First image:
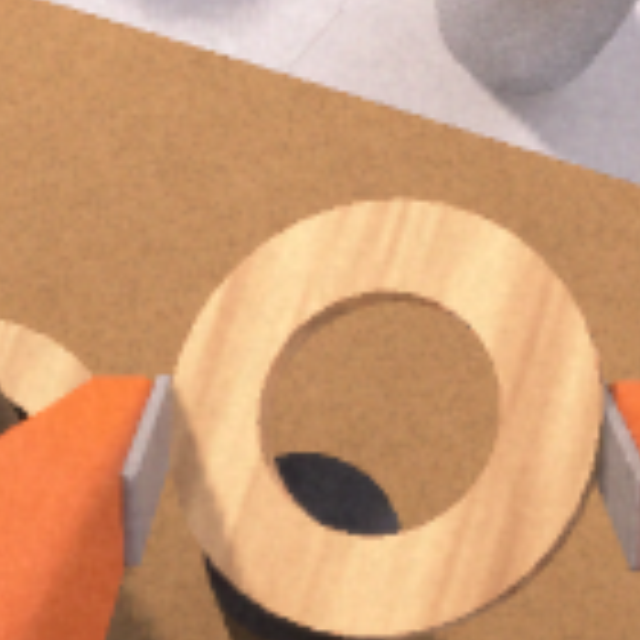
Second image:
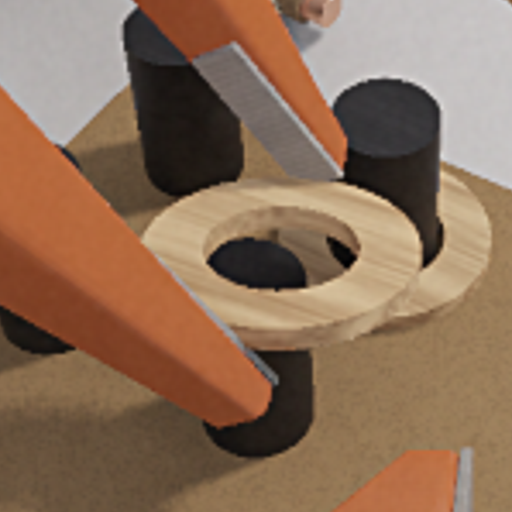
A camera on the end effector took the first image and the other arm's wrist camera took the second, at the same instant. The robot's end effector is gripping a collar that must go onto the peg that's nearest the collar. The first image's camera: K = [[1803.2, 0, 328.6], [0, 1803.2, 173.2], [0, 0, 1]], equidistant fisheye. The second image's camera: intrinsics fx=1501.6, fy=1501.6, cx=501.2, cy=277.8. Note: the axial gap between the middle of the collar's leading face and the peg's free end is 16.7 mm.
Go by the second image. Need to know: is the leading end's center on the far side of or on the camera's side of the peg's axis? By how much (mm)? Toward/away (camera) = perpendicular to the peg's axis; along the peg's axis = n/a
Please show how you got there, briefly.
Leading end at (282,268), peg at (244,284)
Gap along the axis ≈ 16.7 mm
Pushed straight on, it lands at (287,332)
Its miss has a component of 51.6 px towards the camera
Scale that way ≈ 4.55 px/mm
Offset = 51.6 / 4.55 = 11.3 mm
Answer: Camera's side, 11.3 mm

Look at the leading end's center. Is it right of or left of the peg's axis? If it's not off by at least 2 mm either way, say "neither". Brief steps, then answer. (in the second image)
Leading end at (282,268), peg at (244,284)
Gap along the axis ≈ 16.7 mm
Pushed straight on, it lands at (287,332)
Its miss has a component of 37.9 px right
Scale that way ≈ 5.91 px/mm
Offset = 37.9 / 5.91 = 6.4 mm
Answer: Right

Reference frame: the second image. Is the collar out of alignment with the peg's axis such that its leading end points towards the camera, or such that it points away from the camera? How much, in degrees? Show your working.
If it were straight, the collar would be seen about 40° from end-on
It's seen about 56° from end-on
Its rear end leans 56 - 40 = 16° away from the camera, so its leading end points towards the camera
Answer: Towards, 16°

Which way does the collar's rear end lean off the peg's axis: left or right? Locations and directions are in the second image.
Right
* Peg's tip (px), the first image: (303,548)
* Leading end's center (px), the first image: (387,421)
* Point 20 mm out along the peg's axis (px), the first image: (299,507)
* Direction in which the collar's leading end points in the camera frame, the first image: [0.28, 0.35, 0.89]
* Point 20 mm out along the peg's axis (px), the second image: (236,206)
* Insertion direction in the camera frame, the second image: [-0.06, 0.64, 0.77]
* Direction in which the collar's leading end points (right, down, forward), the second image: [-0.06, 0.83, 0.56]
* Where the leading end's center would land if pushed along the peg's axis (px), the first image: (383,462)
